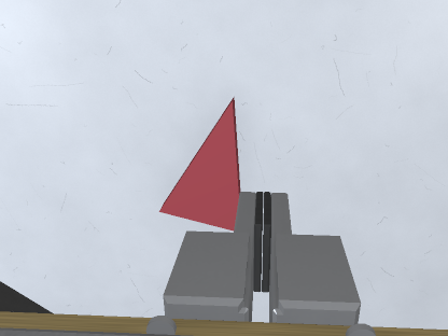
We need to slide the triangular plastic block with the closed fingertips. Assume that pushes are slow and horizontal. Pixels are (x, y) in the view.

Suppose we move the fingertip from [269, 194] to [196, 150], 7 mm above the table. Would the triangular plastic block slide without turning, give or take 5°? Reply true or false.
false
